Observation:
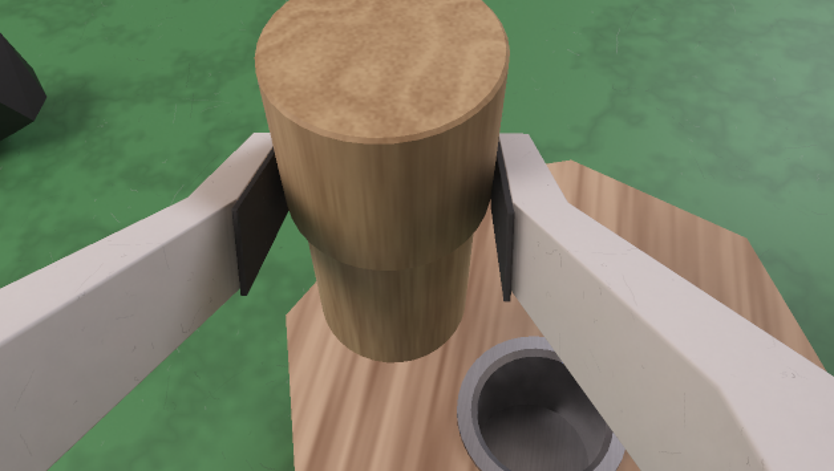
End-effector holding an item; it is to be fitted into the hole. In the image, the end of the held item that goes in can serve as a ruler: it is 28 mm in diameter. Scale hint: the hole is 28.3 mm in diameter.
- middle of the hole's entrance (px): (541, 412)
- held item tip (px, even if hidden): (393, 298)
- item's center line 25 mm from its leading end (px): (390, 227)
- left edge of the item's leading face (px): (333, 293)
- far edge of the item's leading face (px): (399, 246)
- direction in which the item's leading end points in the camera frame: [0.03, 0.64, 0.77]
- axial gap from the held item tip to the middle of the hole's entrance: 36.6 mm
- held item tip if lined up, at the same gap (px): (558, 333)
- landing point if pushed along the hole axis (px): (404, 379)
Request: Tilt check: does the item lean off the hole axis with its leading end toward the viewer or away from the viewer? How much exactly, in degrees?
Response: 2.3° away
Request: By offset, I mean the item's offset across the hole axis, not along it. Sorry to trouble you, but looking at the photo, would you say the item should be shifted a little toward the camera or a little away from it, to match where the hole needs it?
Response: toward
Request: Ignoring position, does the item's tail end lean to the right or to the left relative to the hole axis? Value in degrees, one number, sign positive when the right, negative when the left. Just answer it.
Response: 2.7
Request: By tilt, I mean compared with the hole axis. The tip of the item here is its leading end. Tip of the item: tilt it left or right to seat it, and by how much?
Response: Right by 2.7°
